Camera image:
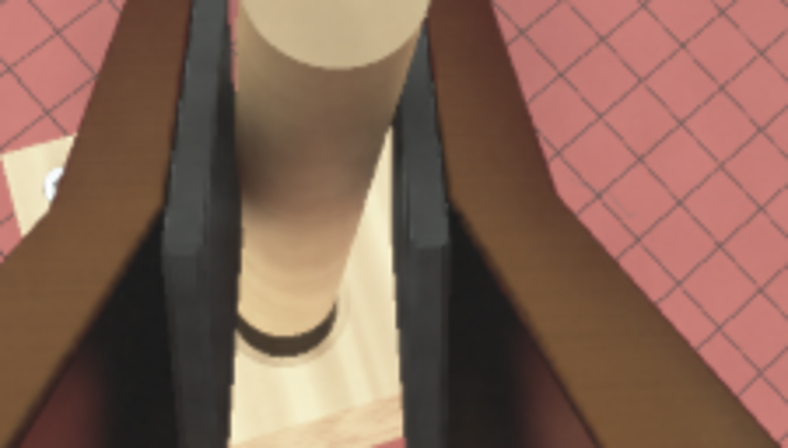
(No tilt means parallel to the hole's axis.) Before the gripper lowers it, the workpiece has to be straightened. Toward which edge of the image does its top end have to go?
Left
